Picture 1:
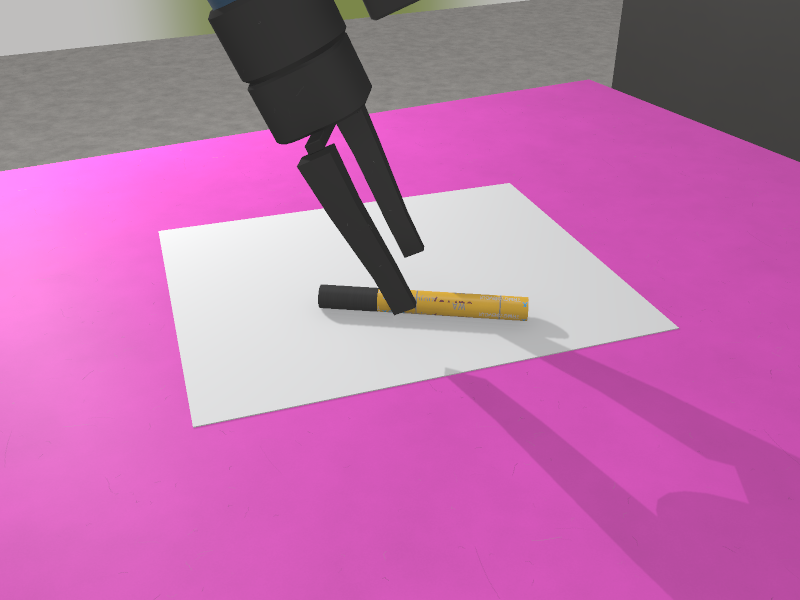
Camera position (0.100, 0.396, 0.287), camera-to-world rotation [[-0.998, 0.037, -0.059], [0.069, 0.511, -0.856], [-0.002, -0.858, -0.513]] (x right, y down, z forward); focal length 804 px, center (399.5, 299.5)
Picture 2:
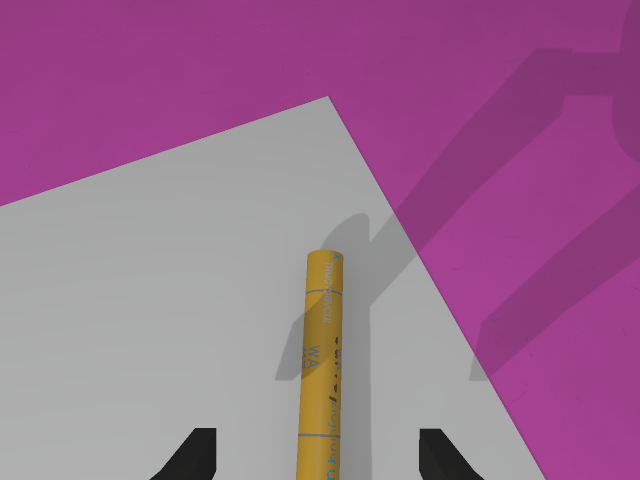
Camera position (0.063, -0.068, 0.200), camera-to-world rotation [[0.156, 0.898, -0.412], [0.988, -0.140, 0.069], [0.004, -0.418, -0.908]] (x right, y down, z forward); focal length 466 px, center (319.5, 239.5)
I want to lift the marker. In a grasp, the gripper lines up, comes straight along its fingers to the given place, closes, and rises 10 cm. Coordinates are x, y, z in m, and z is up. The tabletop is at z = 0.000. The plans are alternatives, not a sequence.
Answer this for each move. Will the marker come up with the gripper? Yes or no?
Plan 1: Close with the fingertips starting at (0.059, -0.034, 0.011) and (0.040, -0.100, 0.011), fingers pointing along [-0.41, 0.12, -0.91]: Yes
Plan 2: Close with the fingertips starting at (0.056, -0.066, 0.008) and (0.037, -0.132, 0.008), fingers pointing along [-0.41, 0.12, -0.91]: No
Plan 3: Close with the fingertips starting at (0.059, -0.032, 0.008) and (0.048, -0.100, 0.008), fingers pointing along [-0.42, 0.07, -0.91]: Yes
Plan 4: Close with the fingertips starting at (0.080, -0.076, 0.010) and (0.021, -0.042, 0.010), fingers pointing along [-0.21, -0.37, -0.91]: No
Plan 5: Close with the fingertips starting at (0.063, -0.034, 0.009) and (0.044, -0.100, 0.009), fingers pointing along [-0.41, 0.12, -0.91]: Yes
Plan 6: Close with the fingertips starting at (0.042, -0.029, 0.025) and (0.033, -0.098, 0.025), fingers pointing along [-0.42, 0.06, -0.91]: No
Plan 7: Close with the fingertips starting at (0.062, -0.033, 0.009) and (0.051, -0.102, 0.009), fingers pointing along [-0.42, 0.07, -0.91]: Yes
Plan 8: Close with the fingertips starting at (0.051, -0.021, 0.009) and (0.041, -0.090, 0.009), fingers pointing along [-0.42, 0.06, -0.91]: Yes
